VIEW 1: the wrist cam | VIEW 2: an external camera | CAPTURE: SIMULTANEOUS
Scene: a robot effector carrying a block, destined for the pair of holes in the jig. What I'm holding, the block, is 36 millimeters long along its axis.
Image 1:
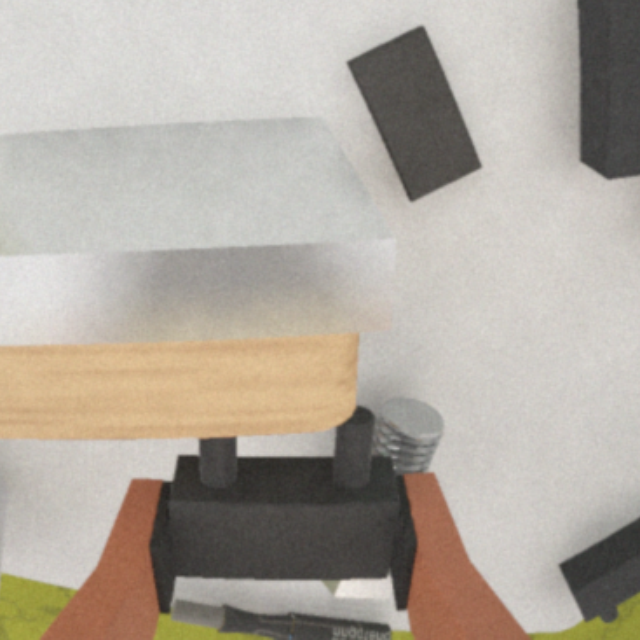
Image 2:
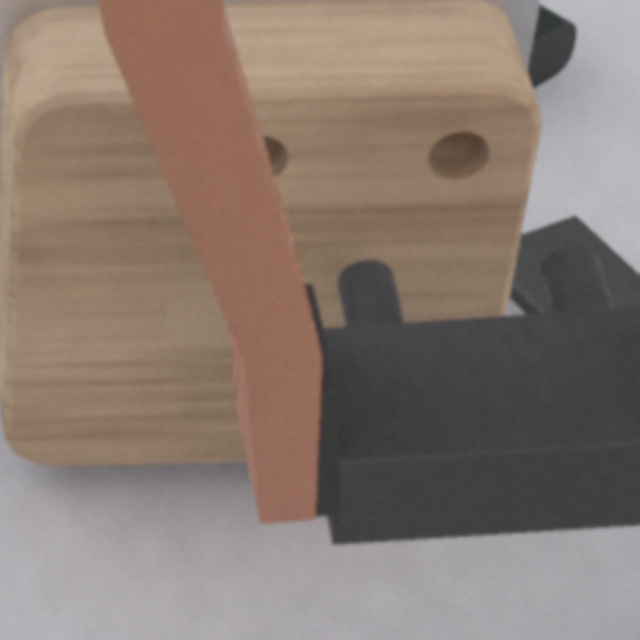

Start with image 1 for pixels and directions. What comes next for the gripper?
Roll the block 4° clockwise, as seen from its rear end. Shift the block 12 mm left and 9 mm toward the camera. Then slide it straight in.

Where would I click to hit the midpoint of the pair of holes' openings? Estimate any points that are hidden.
[210, 401]

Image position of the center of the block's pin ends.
[286, 415]

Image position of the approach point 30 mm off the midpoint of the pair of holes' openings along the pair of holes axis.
[219, 538]

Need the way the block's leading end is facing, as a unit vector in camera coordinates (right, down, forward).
[-0.04, -0.93, -0.37]

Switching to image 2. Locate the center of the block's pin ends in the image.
[466, 270]

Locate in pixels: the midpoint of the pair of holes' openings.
[358, 158]

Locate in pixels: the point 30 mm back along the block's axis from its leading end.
[512, 452]

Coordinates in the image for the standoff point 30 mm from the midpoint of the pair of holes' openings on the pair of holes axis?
[401, 327]

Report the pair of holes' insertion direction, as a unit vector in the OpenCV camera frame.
[-0.02, -0.67, 0.75]

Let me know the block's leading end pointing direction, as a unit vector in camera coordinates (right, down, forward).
[-0.01, -0.68, 0.73]

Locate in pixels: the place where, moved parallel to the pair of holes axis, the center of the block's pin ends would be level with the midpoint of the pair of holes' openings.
[451, 215]

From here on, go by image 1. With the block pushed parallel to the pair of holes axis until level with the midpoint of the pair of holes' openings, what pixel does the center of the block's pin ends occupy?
[286, 365]

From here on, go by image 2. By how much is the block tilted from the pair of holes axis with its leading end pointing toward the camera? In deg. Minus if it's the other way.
1
